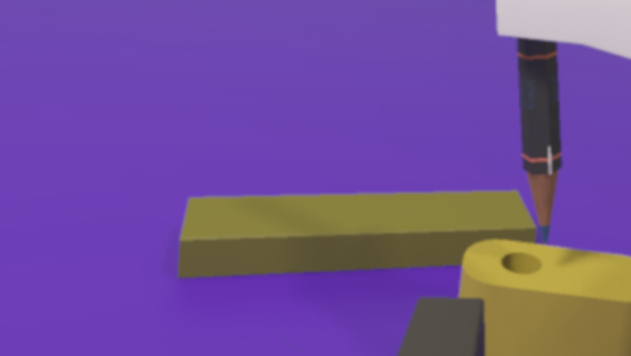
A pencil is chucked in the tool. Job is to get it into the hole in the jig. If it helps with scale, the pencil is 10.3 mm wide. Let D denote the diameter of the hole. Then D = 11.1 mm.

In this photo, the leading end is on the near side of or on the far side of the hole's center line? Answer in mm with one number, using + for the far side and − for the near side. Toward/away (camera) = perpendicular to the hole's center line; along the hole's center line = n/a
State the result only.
-3
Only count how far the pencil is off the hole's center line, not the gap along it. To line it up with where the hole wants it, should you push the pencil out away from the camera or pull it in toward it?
Push out
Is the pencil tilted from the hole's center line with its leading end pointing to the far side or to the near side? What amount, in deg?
4 deg to the near side
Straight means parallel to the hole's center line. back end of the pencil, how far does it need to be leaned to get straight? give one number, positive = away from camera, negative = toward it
-4°
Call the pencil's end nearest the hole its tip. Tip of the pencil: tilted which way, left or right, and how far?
9° to the right
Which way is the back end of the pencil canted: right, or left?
It's canted left.
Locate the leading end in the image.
(545, 241)
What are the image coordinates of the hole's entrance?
(521, 263)
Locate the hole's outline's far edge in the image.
(522, 252)
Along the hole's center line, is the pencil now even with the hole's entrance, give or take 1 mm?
no
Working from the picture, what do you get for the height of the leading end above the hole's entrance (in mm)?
8
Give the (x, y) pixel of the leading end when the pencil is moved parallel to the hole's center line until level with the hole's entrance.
(541, 271)
